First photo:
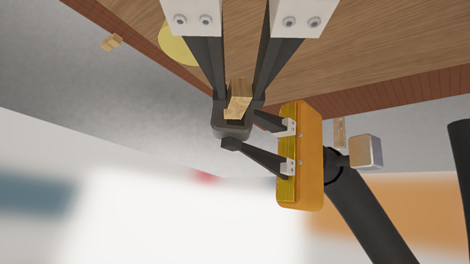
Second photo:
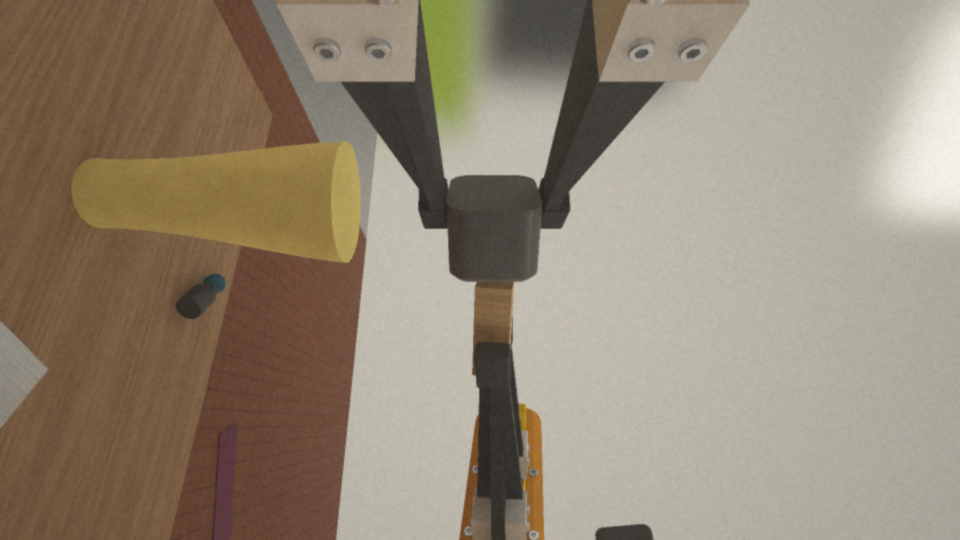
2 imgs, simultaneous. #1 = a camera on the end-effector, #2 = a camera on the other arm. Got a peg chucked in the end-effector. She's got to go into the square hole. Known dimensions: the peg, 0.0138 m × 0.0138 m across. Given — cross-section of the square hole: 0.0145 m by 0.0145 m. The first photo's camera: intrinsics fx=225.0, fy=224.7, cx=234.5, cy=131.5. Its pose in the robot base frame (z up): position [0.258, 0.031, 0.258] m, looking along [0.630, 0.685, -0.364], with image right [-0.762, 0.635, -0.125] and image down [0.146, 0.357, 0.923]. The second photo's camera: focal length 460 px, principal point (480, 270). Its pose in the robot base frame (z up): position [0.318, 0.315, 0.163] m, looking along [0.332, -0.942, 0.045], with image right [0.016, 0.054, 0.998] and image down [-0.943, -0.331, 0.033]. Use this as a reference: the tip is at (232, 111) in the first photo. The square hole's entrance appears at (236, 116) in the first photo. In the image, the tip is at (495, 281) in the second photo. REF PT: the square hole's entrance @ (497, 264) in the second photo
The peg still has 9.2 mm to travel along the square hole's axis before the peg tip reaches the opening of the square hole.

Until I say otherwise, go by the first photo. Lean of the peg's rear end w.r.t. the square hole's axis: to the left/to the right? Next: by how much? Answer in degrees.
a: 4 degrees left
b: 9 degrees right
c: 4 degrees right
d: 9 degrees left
b
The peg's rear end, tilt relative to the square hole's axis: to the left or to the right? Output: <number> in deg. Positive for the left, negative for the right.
-9
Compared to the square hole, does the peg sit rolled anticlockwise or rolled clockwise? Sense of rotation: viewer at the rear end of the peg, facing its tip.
anticlockwise
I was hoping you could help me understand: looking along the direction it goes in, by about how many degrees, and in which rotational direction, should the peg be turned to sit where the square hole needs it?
8° clockwise
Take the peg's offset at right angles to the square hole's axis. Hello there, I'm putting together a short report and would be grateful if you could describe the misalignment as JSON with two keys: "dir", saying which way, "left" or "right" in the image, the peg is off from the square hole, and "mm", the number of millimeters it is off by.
{"dir": "left", "mm": 3.6}
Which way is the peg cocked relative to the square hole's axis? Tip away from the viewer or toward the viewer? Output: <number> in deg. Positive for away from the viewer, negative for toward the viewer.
-1
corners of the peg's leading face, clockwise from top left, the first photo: (223, 103), (240, 103), (240, 119), (223, 118)
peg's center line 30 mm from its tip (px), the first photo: (239, 93)
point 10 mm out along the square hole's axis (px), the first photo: (236, 111)
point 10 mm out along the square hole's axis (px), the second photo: (496, 288)
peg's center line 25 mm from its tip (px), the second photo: (492, 339)
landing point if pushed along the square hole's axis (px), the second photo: (495, 260)
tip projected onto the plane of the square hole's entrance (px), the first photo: (232, 115)
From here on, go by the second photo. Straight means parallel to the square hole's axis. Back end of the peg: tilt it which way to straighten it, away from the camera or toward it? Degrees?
Away from the camera, 9°
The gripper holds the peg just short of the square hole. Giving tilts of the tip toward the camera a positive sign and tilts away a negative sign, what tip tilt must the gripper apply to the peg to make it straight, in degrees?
+9°
